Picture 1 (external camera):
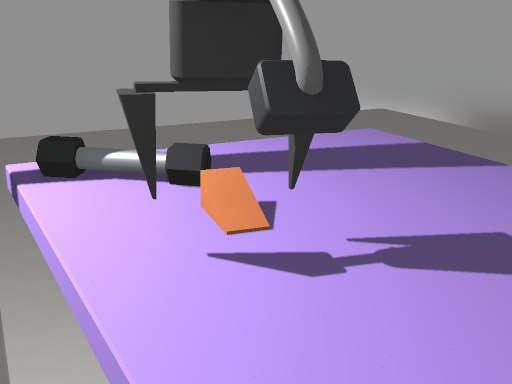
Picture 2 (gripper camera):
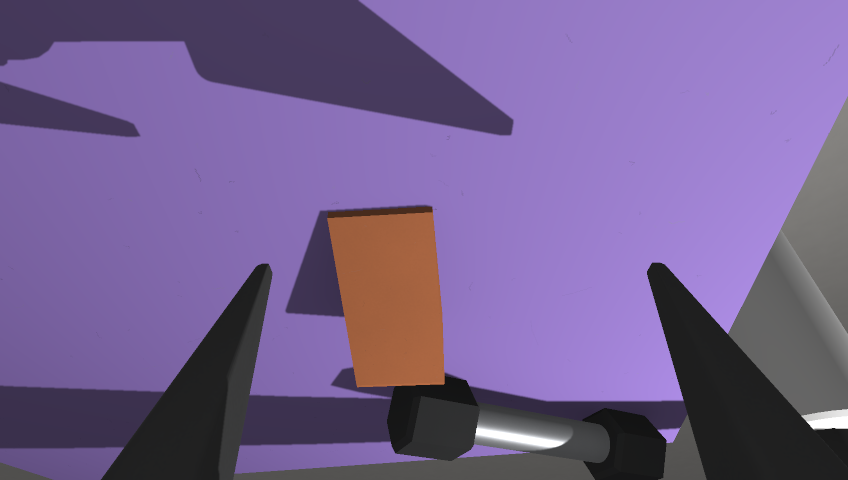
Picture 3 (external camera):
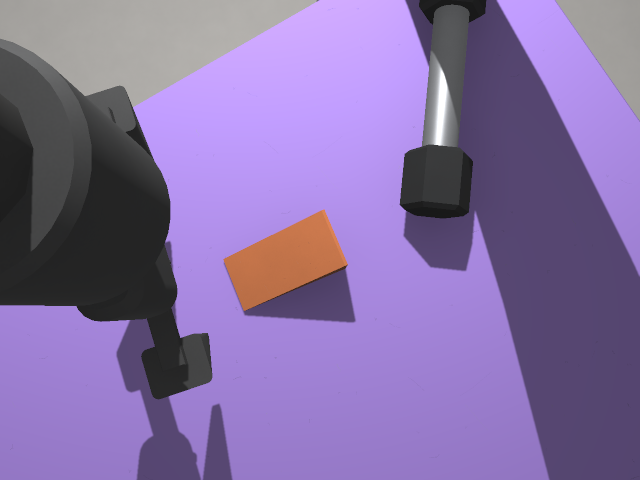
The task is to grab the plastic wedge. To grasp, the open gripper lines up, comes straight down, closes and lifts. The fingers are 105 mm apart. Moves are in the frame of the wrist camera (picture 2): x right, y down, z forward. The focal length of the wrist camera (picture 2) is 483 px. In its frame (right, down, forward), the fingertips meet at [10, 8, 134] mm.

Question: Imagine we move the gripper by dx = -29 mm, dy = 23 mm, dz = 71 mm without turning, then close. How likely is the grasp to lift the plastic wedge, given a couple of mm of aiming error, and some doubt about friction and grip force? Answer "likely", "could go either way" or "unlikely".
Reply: likely
